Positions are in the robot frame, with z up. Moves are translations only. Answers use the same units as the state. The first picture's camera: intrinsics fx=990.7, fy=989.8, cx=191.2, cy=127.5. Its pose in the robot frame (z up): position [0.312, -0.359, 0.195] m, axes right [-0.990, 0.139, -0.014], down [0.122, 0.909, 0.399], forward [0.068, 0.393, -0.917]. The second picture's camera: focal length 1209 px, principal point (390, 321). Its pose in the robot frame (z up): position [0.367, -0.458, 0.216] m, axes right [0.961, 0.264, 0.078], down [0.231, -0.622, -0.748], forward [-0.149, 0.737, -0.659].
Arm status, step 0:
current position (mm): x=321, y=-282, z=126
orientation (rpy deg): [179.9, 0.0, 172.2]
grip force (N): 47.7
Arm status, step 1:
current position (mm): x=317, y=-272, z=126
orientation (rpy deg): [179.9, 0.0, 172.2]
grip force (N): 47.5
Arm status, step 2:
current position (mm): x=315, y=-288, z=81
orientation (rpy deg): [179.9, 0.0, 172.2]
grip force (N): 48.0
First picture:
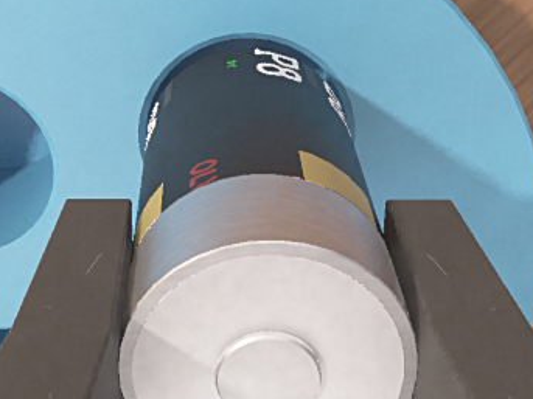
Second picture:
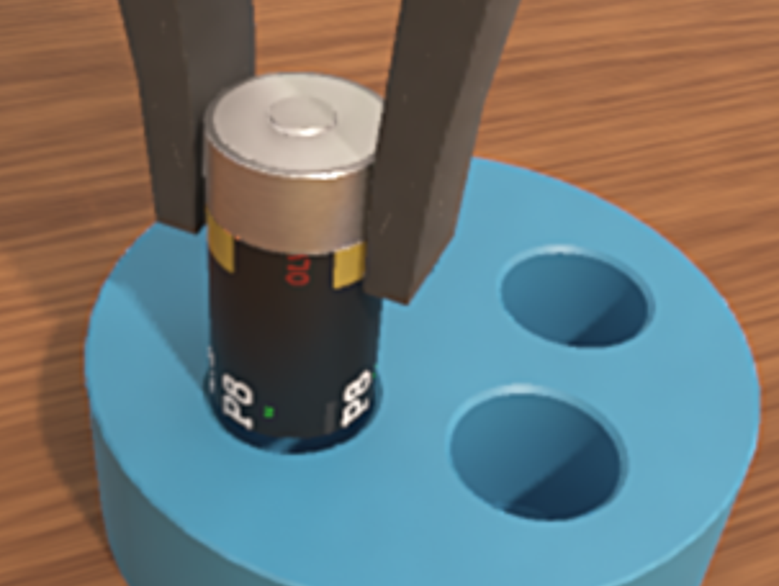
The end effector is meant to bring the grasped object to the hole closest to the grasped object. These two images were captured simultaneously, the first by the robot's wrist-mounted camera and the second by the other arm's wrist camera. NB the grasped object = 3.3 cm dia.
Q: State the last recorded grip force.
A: 48.0 N
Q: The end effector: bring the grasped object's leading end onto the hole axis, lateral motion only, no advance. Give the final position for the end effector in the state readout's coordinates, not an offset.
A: x=315, y=-288, z=81
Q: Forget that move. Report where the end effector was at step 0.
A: x=321, y=-282, z=126
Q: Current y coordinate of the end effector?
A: -288
